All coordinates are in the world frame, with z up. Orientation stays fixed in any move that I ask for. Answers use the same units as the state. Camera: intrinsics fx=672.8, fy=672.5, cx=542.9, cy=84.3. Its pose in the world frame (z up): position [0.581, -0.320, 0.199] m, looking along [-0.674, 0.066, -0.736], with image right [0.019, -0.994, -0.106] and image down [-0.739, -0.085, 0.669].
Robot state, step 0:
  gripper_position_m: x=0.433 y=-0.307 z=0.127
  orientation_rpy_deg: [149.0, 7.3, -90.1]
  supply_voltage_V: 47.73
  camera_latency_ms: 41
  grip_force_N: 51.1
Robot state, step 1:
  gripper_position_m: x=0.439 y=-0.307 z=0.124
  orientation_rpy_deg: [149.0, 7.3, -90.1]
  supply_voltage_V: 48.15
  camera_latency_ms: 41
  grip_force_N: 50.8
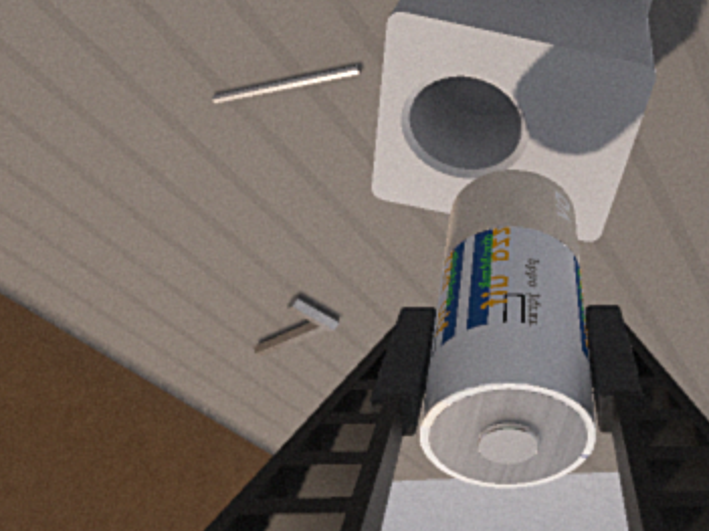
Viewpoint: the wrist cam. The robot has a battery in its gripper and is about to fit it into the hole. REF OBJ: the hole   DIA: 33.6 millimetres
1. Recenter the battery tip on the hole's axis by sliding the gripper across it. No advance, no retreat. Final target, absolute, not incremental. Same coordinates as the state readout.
x=0.448 y=-0.290 z=0.123

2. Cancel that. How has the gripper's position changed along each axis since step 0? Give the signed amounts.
x=0.006 y=0.000 z=-0.003

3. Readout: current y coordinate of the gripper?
-0.307

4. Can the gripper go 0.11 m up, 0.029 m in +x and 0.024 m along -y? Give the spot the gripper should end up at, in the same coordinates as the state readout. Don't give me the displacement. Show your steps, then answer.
Now at x=0.439 y=-0.307 z=0.124
Move by x=0.029 y=-0.024 z=0.110
x: 0.439 + 0.029 = 0.468
y: -0.307 - 0.024 = -0.331
z: 0.124 + 0.110 = 0.234
Answer: x=0.468 y=-0.331 z=0.234
